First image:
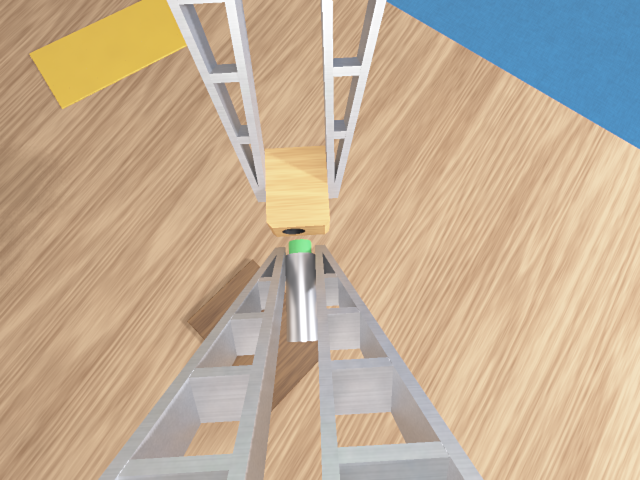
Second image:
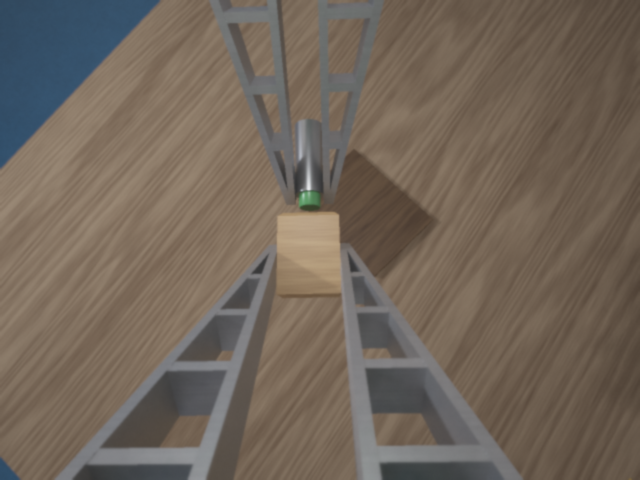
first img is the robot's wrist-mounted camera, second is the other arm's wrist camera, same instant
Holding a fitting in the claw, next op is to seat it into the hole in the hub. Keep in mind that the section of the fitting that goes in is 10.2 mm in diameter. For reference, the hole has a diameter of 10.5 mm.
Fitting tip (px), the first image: (299, 241)
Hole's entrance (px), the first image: (293, 231)
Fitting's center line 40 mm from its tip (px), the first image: (303, 334)
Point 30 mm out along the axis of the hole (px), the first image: (296, 298)
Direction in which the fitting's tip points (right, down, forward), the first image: [-0.06, -0.97, 0.22]
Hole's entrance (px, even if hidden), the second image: (315, 217)
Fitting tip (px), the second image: (309, 207)
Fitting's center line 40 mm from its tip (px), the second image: (309, 131)
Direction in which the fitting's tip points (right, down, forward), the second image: [0.02, 0.97, -0.24]
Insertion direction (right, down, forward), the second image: [0.02, 0.97, -0.24]
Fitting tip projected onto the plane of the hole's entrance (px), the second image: (309, 217)
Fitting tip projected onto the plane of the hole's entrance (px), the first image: (299, 231)
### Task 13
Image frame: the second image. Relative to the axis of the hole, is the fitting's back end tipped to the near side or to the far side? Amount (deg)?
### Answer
0°
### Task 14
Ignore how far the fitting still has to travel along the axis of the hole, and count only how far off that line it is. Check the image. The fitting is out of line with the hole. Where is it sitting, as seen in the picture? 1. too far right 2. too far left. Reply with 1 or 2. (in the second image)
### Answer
2
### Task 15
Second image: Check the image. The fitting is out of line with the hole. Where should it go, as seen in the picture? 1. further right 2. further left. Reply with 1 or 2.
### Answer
1
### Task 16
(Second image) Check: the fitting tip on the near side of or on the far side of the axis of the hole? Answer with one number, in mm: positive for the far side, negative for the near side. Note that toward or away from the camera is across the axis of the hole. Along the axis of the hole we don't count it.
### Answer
0
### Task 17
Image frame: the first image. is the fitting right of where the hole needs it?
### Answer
yes
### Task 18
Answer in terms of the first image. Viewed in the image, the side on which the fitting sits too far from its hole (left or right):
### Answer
Right
